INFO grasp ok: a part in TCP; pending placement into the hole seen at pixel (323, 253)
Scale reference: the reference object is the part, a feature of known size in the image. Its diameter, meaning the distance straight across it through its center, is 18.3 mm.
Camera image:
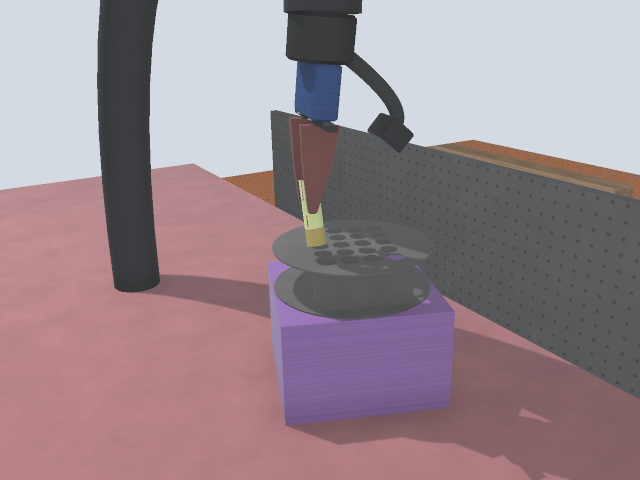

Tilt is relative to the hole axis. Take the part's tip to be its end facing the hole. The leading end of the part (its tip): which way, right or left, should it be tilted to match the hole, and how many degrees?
Left, 6°

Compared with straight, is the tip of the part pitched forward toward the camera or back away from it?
The tip is pitched forward toward the camera.

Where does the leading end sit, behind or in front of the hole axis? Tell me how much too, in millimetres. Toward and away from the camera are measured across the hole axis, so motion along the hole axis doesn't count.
Unclear from this view: somewhere between 17 mm in front and 5 mm in front. A closer look or another angle would help.

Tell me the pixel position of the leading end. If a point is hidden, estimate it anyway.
(316, 244)

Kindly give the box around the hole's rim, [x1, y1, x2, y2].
[314, 250, 332, 257]

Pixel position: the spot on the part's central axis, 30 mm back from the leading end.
(312, 214)

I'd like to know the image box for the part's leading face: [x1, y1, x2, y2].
[307, 242, 325, 247]

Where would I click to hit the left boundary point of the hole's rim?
(314, 254)

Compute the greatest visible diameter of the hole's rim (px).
19 px

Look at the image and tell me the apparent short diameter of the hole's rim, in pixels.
7 px

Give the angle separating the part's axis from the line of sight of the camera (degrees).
79°

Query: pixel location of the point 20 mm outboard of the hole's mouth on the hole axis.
(322, 235)

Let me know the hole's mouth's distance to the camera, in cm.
63.4 cm

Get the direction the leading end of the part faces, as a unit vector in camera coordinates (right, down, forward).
[0.12, 0.97, 0.19]

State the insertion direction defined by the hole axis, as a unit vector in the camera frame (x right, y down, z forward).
[0.02, 0.94, 0.34]

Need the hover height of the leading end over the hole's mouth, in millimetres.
15 mm

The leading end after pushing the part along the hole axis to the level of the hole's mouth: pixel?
(316, 259)

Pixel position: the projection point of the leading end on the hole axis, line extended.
(323, 239)

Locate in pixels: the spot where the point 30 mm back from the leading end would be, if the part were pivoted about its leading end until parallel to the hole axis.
(315, 215)
